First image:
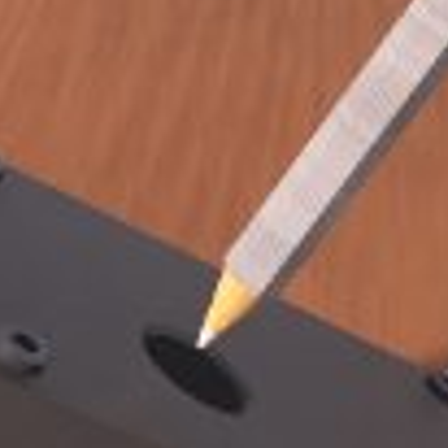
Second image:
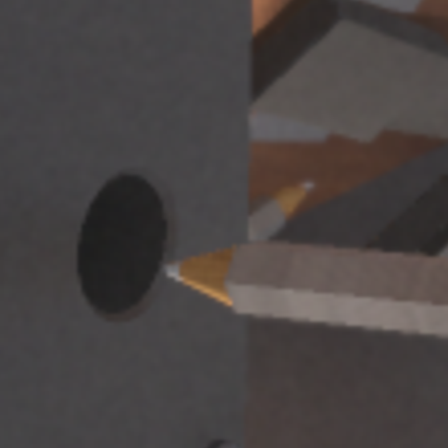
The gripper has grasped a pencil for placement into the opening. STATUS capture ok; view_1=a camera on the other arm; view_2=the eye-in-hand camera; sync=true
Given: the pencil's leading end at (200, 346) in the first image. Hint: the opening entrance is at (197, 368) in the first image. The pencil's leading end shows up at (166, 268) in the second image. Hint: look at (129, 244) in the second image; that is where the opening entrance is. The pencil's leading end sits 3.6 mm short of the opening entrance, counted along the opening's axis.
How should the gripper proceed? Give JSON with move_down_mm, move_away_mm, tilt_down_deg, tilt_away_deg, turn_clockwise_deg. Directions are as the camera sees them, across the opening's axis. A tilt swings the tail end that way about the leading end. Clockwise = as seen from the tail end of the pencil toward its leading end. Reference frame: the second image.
{"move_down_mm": -2.1, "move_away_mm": -2.2, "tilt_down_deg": 0, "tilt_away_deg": 0, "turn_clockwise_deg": 0}
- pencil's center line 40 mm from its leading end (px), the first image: (407, 68)
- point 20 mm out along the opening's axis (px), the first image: (295, 238)
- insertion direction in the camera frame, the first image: [-0.56, 0.76, 0.33]
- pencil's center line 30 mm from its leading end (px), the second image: (413, 292)
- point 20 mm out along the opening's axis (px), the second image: (287, 258)
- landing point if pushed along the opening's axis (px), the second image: (139, 265)
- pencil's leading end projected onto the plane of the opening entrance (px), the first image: (183, 368)
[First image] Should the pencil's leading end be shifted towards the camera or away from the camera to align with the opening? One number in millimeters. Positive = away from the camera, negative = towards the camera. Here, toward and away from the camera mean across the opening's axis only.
2.7
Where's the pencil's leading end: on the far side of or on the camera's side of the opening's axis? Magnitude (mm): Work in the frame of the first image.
camera's side, 2.7 mm
